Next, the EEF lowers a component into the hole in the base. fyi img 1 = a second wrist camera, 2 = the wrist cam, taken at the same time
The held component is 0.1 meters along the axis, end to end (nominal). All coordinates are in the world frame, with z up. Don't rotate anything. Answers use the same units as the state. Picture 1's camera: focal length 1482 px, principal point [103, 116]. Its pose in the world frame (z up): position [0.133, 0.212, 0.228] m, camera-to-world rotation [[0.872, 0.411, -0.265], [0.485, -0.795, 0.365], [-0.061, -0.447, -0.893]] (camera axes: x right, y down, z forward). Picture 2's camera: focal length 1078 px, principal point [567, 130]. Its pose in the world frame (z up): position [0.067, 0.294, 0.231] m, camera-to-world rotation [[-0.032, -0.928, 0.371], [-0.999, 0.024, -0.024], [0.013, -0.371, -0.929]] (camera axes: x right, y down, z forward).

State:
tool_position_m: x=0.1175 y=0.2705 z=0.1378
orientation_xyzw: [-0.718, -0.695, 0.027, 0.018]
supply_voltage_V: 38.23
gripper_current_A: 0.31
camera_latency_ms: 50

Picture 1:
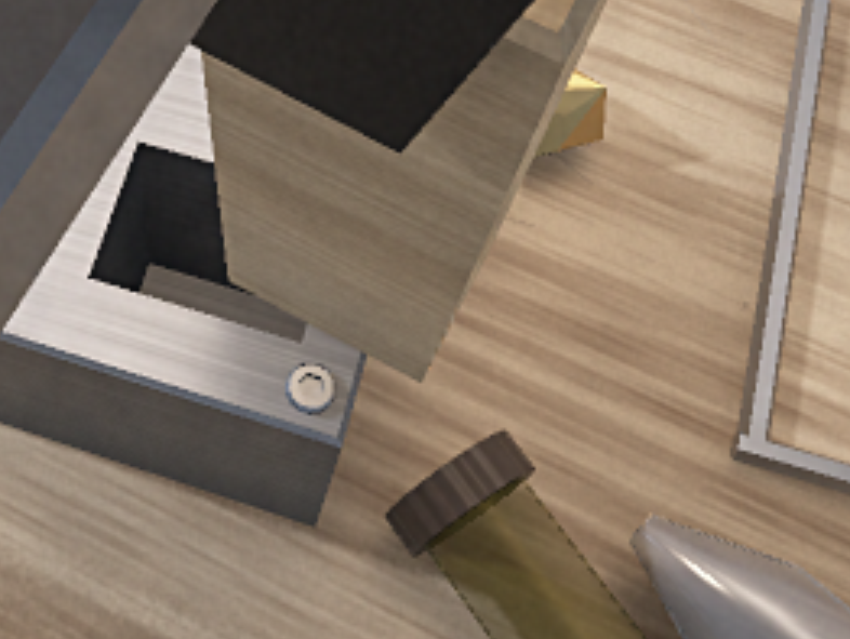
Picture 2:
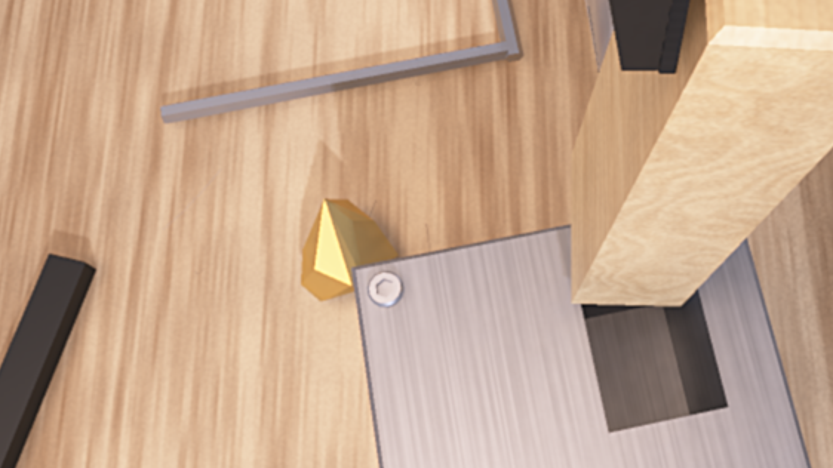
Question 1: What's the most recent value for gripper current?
0.31 A

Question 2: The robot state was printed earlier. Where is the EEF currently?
x=0.1175 y=0.2705 z=0.1378

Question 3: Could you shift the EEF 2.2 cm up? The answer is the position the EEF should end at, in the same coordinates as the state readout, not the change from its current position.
x=0.1175 y=0.2705 z=0.1598

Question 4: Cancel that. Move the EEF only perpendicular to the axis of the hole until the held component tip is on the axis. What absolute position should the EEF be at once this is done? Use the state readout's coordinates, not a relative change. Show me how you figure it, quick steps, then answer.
Now at x=0.1175 y=0.2705 z=0.1378
Move by x=-0.0179 y=-0.0035 z=0.0000
x: 0.1175 - 0.0179 = 0.0996
y: 0.2705 - 0.0035 = 0.2670
z: 0.1378 + 0.0000 = 0.1378
=> x=0.0996 y=0.2670 z=0.1378
